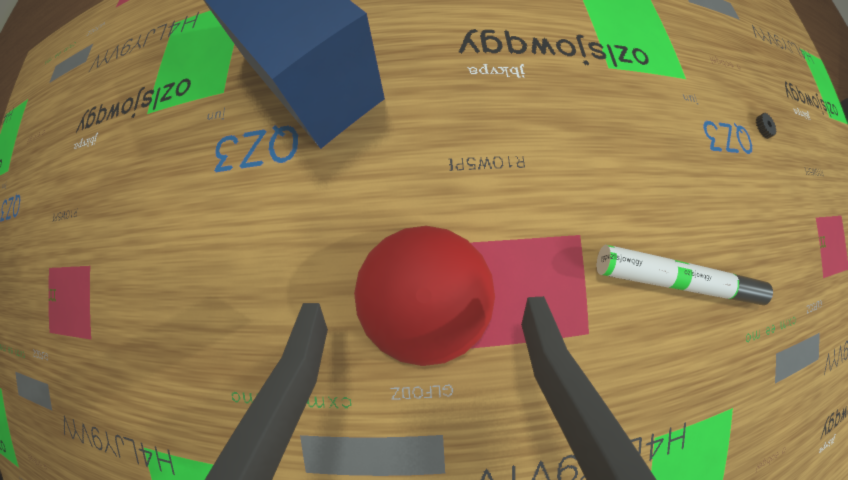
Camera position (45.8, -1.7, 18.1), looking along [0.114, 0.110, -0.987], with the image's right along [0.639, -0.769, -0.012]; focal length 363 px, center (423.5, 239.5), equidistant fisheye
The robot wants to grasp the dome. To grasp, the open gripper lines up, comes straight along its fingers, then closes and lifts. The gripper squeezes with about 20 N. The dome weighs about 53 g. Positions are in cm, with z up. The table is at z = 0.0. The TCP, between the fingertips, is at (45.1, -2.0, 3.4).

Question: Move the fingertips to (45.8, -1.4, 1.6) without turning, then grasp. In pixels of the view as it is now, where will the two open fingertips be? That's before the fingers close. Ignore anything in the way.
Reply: (334, 294) and (513, 289)

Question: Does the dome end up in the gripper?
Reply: Yes.
